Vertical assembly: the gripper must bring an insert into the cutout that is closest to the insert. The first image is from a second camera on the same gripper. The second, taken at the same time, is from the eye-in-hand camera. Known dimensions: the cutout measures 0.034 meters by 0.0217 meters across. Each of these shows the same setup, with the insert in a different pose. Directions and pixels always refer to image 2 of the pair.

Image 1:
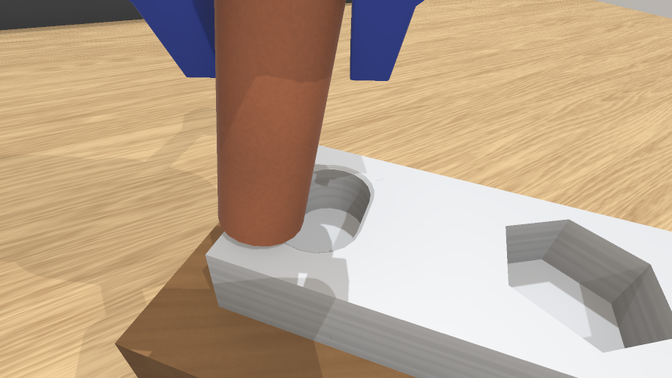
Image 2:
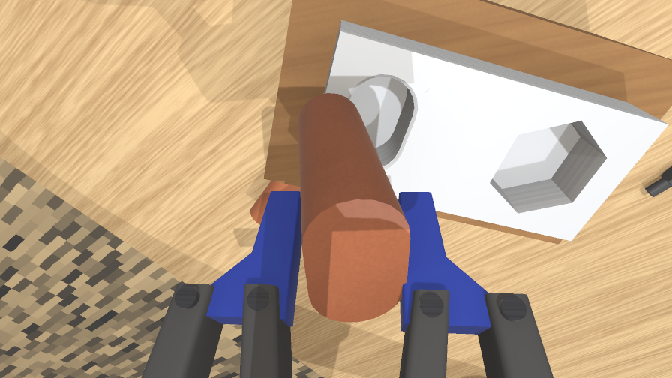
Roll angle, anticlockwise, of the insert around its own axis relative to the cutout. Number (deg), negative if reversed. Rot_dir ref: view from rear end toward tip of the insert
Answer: 17
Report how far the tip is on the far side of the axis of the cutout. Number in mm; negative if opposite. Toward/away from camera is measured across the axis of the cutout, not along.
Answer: 3
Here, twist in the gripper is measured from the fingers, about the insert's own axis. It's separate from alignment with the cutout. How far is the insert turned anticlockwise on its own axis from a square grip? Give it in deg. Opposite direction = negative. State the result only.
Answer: 0

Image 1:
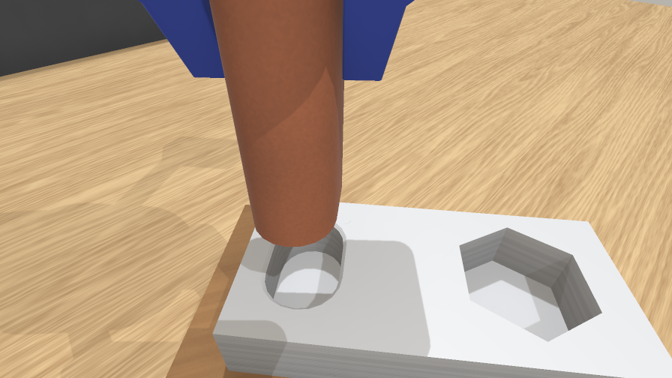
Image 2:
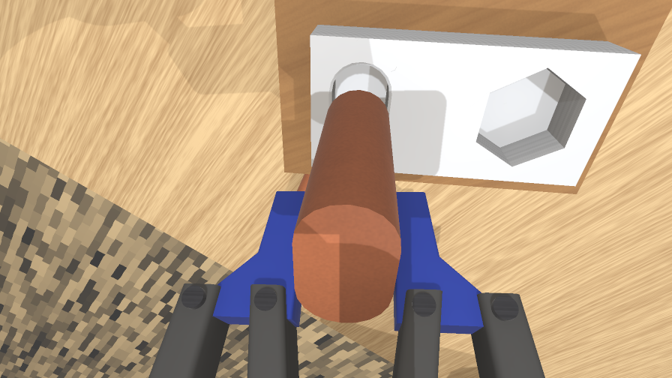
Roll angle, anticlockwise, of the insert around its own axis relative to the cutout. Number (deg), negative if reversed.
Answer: 0
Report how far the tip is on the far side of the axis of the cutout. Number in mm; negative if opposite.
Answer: 1
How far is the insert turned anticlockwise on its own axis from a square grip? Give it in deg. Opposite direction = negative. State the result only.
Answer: -5
